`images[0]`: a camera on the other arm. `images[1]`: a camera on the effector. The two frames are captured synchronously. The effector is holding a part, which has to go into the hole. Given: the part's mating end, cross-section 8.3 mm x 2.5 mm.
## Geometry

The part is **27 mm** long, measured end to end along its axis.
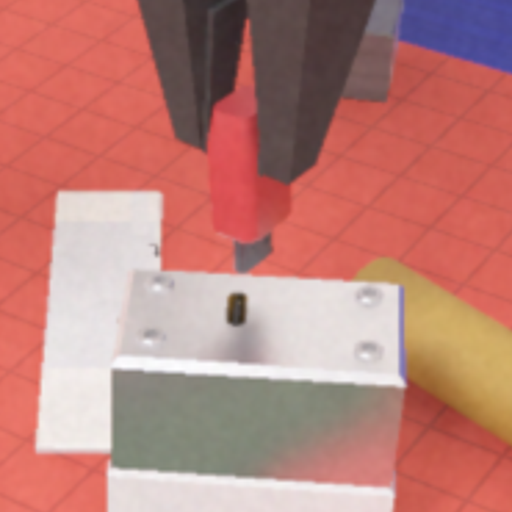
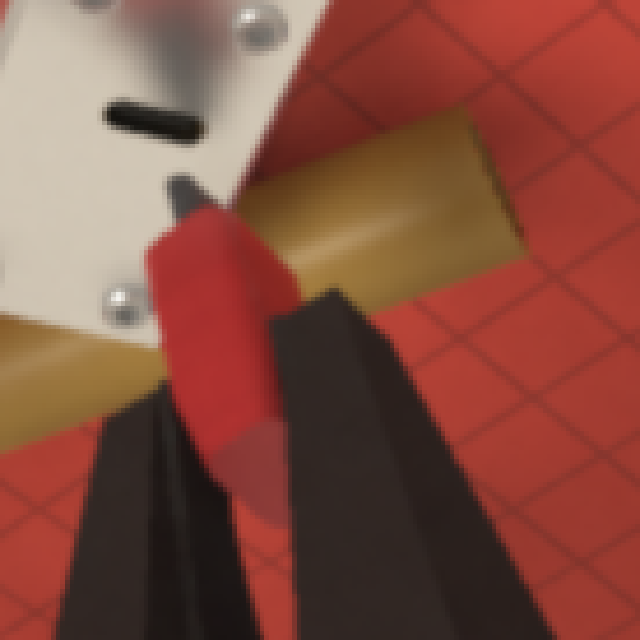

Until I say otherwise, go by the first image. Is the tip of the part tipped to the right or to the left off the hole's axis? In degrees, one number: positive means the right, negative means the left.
5
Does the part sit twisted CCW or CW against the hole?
It sits twisted 33° CW.
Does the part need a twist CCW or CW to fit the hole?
It needs a 33° twist CCW.
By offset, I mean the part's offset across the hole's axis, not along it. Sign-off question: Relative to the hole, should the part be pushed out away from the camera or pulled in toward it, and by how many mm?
In toward the camera, 4.1 mm
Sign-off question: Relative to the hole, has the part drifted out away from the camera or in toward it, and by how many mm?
Out away from the camera, 4.1 mm
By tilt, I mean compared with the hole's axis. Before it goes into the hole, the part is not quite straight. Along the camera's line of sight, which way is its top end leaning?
Away from the camera
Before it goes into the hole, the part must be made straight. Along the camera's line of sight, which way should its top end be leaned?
Toward the camera
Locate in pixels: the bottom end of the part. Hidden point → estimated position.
(254,262)
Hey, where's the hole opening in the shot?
(236,308)
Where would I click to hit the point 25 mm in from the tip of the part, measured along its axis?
(247,112)
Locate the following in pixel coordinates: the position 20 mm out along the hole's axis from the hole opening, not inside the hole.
(242,195)
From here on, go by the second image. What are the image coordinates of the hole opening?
(155,123)
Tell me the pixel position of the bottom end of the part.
(201,204)
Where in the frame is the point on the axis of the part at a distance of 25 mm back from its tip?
(271,454)
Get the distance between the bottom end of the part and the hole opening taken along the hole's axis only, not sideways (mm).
5.8 mm
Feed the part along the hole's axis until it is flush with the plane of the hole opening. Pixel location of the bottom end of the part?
(193,153)
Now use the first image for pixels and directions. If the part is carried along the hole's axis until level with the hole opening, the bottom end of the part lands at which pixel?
(252,293)
